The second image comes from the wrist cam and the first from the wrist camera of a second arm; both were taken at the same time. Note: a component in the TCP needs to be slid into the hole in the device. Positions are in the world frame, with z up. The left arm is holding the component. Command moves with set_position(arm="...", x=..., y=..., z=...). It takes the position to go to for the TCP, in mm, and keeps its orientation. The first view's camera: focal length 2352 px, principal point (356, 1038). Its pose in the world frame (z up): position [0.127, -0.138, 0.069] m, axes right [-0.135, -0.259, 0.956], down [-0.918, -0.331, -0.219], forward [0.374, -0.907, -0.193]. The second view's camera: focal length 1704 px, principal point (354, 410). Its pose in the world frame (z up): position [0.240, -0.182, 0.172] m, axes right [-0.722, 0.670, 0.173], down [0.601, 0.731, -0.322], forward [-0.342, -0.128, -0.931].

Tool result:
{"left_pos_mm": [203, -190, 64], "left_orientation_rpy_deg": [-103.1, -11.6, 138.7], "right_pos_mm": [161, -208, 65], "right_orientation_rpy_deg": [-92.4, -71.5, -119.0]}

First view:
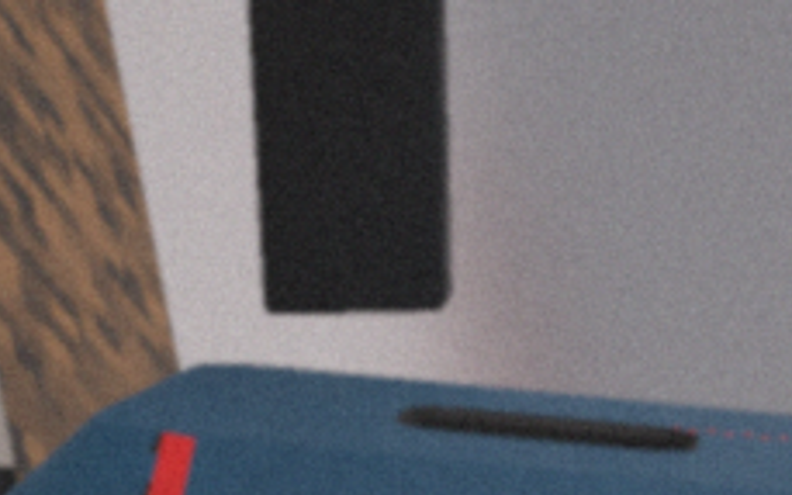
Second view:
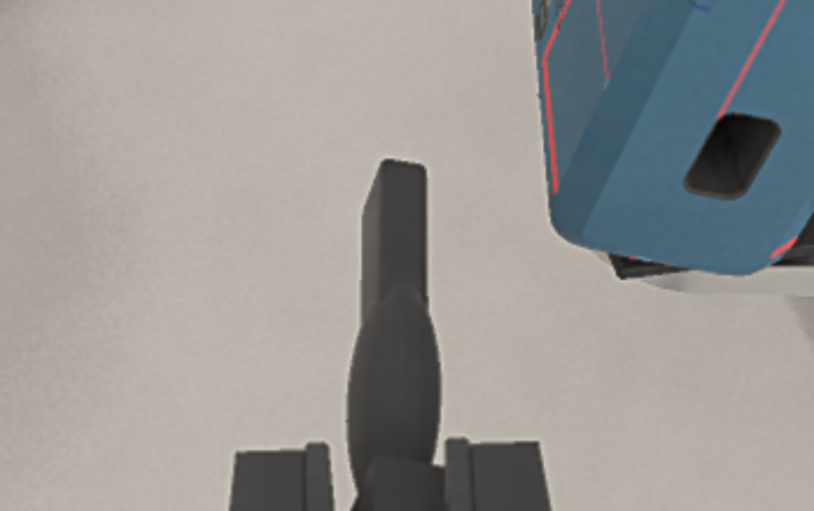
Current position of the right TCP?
[161, -208, 65]
